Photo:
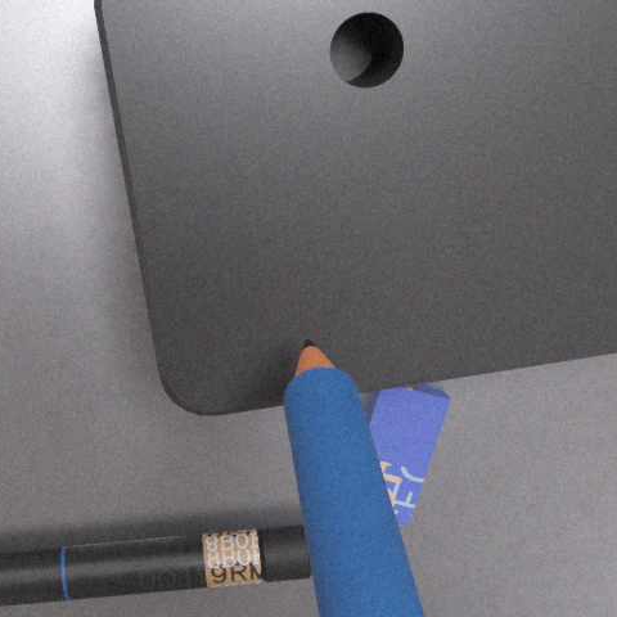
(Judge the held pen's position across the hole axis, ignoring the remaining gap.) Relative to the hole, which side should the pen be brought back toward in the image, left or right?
Right

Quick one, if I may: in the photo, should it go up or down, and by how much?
Up, 42.6 mm

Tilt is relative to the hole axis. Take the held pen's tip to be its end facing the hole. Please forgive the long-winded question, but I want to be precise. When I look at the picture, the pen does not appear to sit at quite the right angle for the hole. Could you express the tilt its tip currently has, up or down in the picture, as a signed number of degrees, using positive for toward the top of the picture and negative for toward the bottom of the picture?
+12°

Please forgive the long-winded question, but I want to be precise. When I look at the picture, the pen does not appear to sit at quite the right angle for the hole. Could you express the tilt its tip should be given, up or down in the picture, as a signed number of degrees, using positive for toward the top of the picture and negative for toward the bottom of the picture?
-12°
